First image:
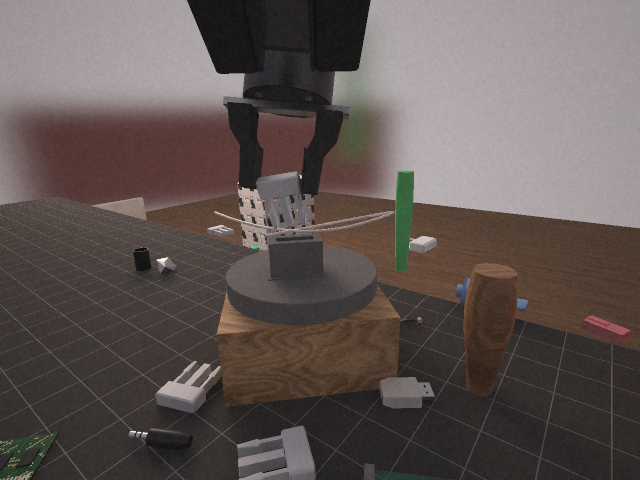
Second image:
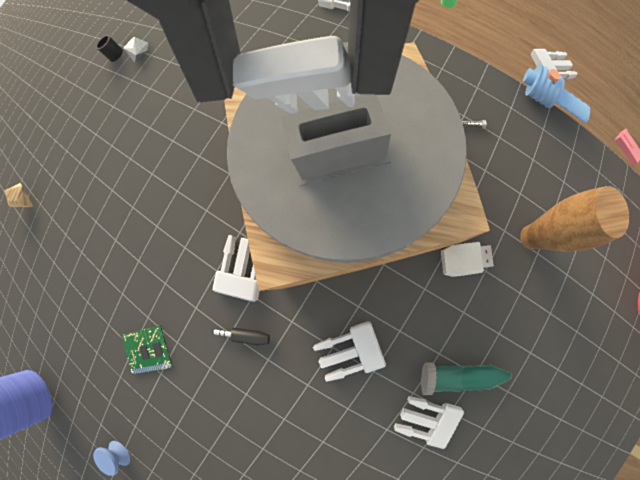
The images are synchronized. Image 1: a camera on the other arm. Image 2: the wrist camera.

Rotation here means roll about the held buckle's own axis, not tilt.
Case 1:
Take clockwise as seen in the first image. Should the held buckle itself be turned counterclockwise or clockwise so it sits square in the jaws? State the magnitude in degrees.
1.6 deg clockwise
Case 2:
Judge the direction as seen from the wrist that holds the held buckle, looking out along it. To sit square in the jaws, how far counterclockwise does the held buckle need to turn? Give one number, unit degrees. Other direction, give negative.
-1.6
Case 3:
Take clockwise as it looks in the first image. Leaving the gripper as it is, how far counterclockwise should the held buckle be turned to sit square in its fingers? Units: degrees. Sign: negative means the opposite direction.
-1.6
